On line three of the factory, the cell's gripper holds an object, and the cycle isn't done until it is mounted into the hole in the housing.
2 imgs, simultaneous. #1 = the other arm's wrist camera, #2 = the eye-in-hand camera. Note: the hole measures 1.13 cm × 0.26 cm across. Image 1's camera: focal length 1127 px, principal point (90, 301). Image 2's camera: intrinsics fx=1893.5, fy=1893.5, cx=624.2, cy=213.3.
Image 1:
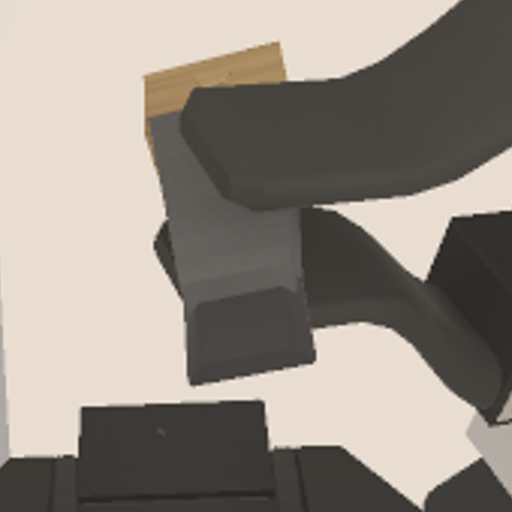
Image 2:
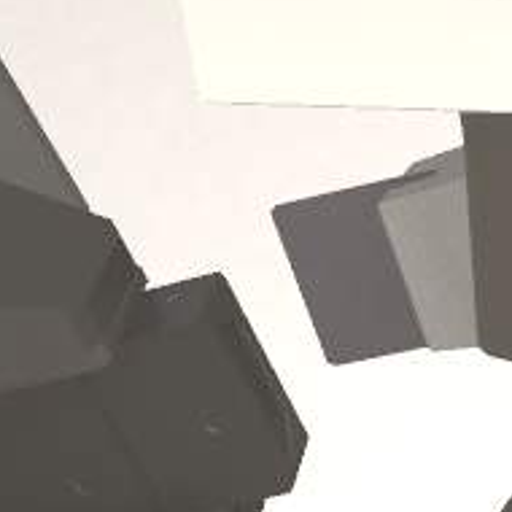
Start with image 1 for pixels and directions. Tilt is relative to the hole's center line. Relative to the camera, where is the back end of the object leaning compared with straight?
Away from the camera
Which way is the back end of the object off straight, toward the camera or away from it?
Away from the camera, by 4°.
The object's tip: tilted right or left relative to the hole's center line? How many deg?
0°
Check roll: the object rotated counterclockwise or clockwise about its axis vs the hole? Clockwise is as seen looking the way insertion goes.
clockwise
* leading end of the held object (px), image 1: (249, 365)
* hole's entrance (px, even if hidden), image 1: (172, 422)
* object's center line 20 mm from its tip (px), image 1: (233, 223)
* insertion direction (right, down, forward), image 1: [-0.02, 0.69, -0.72]
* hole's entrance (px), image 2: (260, 381)
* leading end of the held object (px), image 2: (305, 281)
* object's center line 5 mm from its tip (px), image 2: (378, 265)
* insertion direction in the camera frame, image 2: [-0.95, 0.24, 0.21]
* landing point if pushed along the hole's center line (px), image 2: (216, 304)
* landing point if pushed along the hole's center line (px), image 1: (256, 422)
